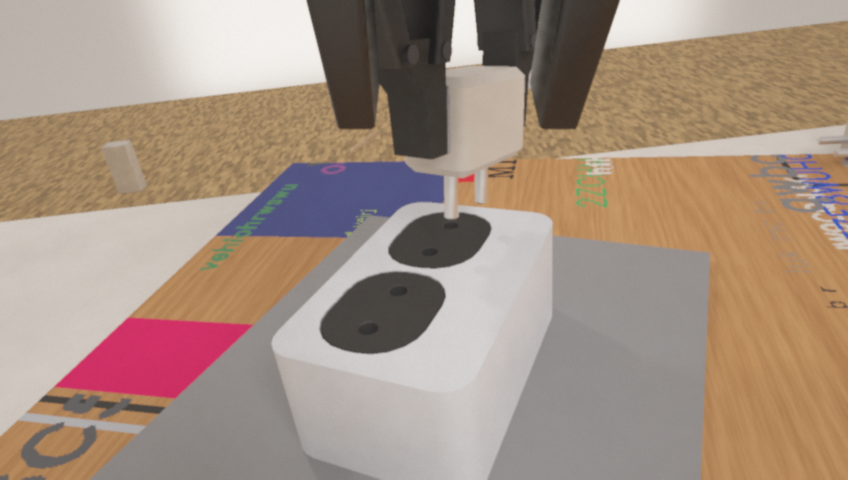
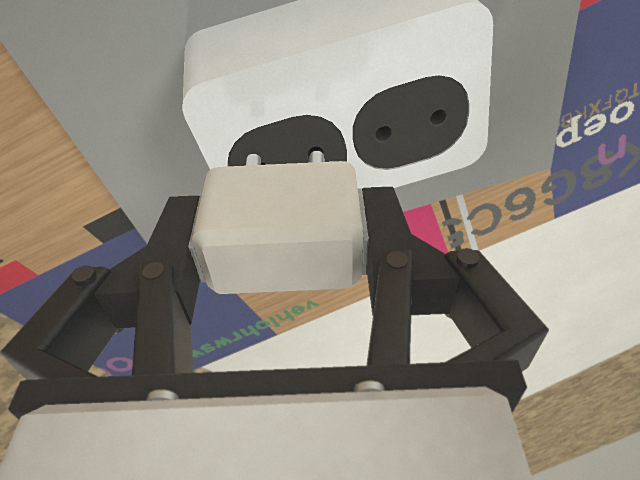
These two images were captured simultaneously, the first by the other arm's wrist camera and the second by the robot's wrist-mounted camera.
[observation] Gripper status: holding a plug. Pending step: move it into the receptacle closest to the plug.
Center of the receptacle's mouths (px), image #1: [440, 237]
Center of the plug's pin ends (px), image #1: [466, 209]
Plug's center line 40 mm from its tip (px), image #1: [466, 84]
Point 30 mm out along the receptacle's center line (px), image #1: [431, 156]
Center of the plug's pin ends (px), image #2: [285, 157]
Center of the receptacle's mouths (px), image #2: [288, 162]
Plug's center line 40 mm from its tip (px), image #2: [281, 256]
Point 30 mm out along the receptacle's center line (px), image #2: [302, 221]
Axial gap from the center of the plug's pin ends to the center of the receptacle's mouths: 11.9 mm
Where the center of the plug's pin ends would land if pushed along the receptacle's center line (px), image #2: [280, 135]
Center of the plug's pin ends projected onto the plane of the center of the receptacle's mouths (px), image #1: [469, 241]

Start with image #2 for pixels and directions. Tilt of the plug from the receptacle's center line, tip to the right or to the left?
Right

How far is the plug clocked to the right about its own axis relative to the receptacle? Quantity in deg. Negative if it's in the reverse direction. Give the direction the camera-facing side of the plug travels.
+10

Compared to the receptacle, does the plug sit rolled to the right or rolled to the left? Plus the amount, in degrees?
Right, 10 deg

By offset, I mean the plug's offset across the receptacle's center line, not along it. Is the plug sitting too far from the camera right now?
No

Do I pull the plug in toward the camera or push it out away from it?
Push it out away from the camera, 10.7 mm.
